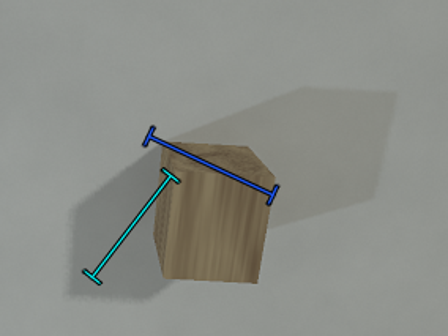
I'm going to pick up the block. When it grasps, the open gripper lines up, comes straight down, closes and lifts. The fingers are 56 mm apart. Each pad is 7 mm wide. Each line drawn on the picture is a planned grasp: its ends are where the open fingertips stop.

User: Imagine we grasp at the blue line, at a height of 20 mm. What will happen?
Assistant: It's held firmly, and lifts cleanly.
